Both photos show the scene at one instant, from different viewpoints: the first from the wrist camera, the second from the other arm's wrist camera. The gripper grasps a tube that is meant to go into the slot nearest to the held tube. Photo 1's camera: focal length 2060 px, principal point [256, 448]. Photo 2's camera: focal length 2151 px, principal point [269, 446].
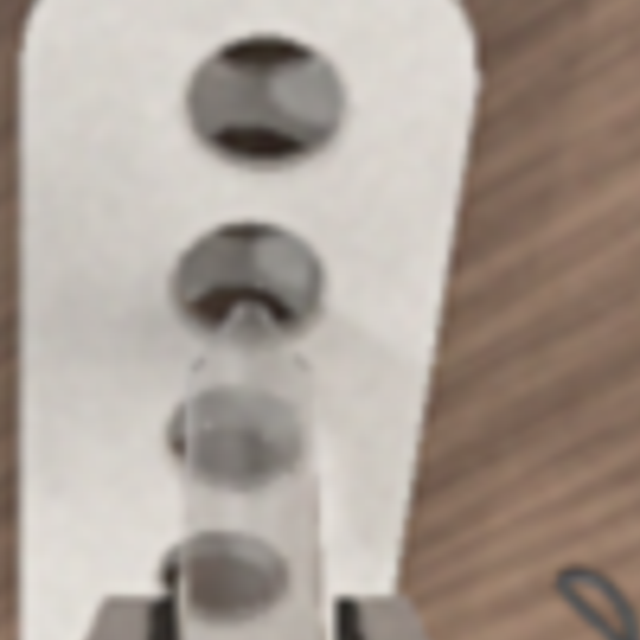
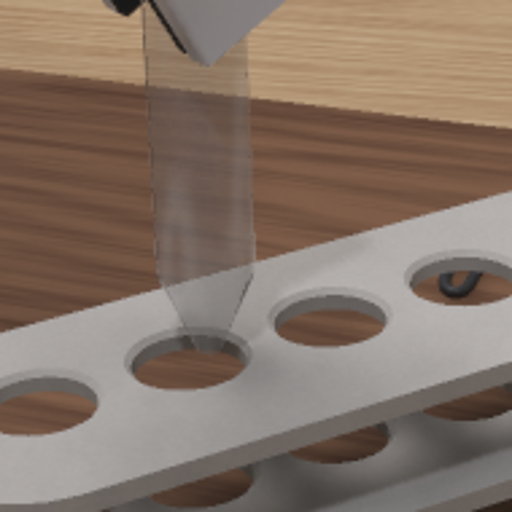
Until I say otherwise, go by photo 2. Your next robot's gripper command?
Shift the tube 3.0 mm to the left and 1.6 mm nearer to the camera. Then guide it straight in.
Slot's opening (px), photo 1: [249, 288]
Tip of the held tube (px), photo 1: [249, 315]
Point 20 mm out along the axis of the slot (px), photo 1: [248, 408]
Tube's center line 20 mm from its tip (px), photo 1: [250, 441]
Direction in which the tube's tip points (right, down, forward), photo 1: [-0.01, -0.68, 0.73]
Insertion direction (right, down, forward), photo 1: [0.00, -0.65, 0.76]
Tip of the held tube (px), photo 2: [209, 348]
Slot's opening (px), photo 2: [188, 357]
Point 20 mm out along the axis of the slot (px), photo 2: [176, 227]
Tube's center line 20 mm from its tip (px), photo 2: [203, 216]
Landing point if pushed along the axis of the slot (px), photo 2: [209, 350]
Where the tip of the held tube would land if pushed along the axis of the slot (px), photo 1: [249, 314]
